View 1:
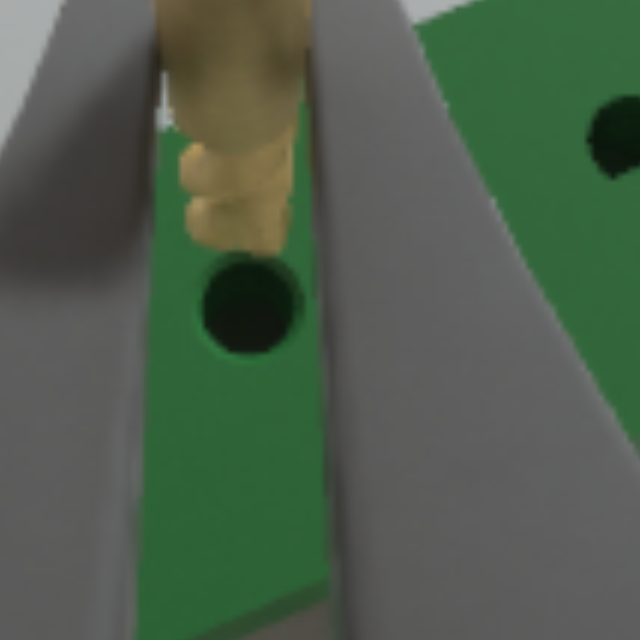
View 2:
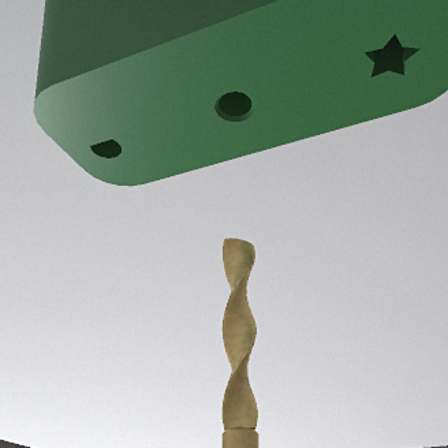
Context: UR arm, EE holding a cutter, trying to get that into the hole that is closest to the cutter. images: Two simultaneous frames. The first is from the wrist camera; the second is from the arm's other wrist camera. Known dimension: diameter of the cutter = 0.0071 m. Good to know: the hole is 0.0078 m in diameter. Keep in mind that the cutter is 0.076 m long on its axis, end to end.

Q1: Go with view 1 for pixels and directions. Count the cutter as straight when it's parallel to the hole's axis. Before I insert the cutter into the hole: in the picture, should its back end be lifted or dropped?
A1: Lifted
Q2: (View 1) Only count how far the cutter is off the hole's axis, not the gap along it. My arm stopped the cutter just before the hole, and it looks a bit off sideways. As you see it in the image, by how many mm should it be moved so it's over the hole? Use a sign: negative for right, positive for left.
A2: -1 mm
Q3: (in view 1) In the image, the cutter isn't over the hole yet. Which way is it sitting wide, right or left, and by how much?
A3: Left, 1 mm
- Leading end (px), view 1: (237, 223)
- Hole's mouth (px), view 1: (247, 306)
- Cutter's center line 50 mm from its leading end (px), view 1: (233, 53)
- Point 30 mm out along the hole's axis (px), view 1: (249, 232)
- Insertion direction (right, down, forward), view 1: [0.00, 0.38, 0.92]
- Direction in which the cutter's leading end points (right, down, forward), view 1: [0.01, 0.34, 0.94]
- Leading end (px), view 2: (239, 243)
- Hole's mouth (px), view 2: (235, 107)
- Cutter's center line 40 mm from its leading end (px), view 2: (240, 422)
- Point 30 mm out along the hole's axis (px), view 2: (235, 221)
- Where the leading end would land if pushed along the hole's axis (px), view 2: (238, 105)
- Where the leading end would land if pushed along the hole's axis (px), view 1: (238, 313)
